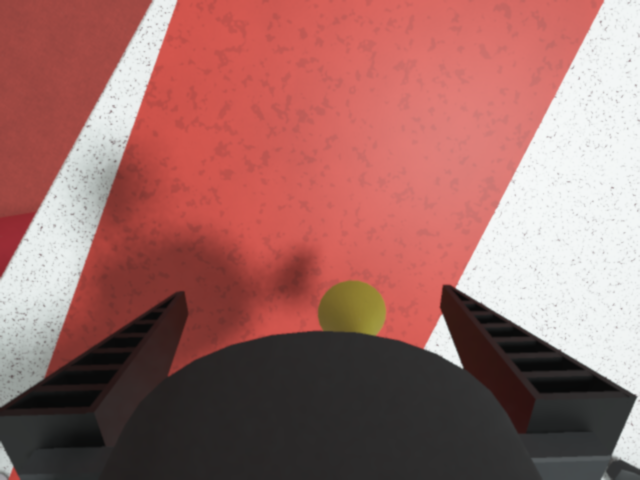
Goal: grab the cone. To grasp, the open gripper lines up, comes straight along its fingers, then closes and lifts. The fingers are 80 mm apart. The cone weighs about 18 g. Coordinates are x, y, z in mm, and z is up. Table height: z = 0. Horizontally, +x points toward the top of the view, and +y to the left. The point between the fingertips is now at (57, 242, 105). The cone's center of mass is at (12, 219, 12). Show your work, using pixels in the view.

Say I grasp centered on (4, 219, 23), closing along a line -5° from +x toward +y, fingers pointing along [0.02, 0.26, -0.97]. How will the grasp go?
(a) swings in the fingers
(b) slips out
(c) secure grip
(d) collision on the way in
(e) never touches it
Open fingertips: (349, 410) and (364, 271)
Their height above the table: 23 mm
Way in: clear.
The fingers overlap it by 19 mm from their tips.
Width at the pads: 20 mm
Once gripped, the pads press on it about 25° from head-on.
Weight: about 18 g
Center of mass: (353, 320)
The pads can hold that.
Answer: c
